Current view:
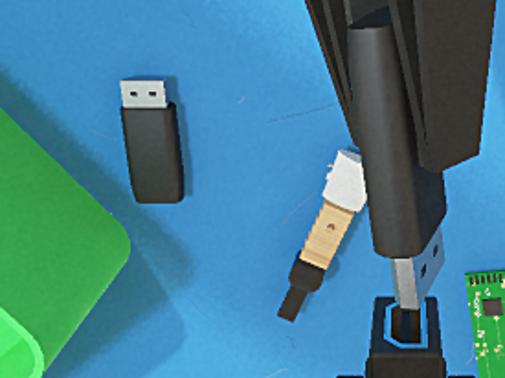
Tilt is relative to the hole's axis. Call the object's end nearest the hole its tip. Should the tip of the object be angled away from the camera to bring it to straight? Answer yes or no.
no

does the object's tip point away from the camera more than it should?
yes

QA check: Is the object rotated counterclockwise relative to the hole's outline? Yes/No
No

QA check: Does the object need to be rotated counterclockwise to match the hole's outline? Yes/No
Yes

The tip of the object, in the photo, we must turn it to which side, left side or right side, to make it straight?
left

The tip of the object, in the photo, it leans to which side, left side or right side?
right

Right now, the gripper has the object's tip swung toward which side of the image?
Right

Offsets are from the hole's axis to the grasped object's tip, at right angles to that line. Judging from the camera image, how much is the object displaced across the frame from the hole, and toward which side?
2 mm toward the right
